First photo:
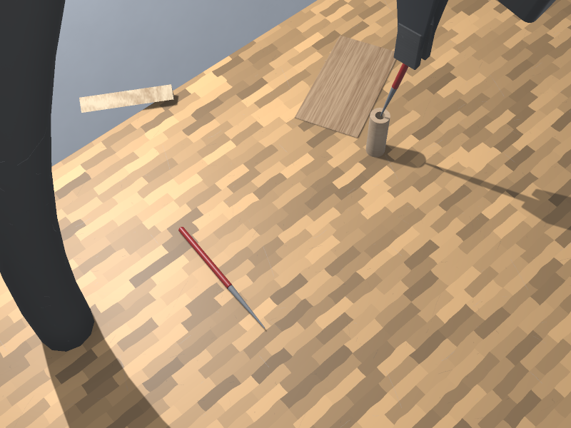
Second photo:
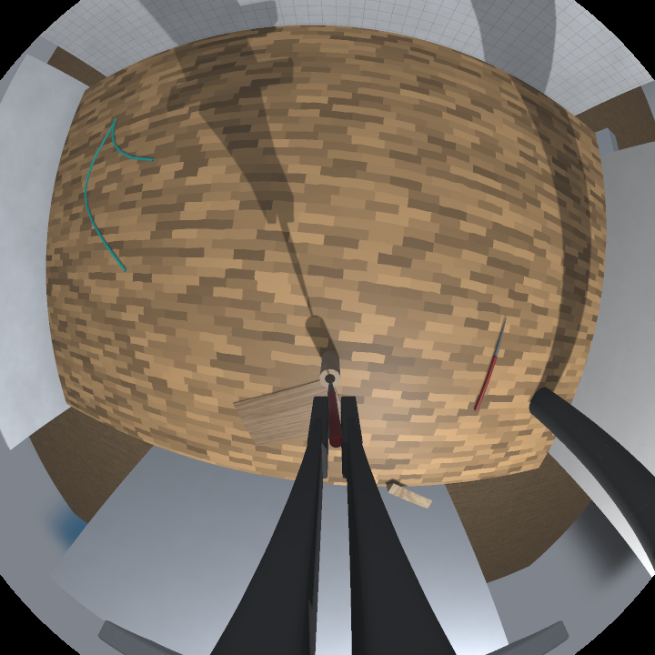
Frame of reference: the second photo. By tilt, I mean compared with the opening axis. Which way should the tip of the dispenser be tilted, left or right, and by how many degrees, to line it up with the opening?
Right, 2 degrees
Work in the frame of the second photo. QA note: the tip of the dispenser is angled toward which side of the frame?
Left
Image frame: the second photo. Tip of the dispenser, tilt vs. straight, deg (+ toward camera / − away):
-13°
